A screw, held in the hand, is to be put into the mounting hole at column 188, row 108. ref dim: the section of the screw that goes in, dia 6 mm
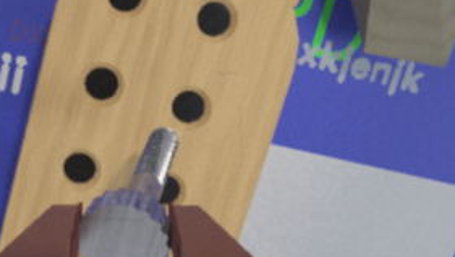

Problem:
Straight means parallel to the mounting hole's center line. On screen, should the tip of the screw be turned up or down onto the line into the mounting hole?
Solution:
down

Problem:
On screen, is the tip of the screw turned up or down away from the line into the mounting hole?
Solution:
up

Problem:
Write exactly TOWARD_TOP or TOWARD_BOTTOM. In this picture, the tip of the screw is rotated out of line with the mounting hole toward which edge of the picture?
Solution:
TOWARD_TOP

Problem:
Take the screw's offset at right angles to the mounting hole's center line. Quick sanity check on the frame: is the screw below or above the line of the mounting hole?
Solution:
Below

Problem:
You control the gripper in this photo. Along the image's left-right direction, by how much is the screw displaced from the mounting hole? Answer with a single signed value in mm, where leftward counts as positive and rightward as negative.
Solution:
+6.0 mm

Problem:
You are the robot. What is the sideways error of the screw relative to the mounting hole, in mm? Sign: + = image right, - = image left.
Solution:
-6.0 mm

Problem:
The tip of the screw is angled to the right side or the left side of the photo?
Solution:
It is angled to the right side.

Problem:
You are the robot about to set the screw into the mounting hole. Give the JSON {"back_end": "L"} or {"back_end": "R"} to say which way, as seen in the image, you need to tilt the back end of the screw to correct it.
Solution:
{"back_end": "R"}

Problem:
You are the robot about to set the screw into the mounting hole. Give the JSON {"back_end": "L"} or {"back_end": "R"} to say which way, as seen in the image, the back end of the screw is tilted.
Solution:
{"back_end": "L"}
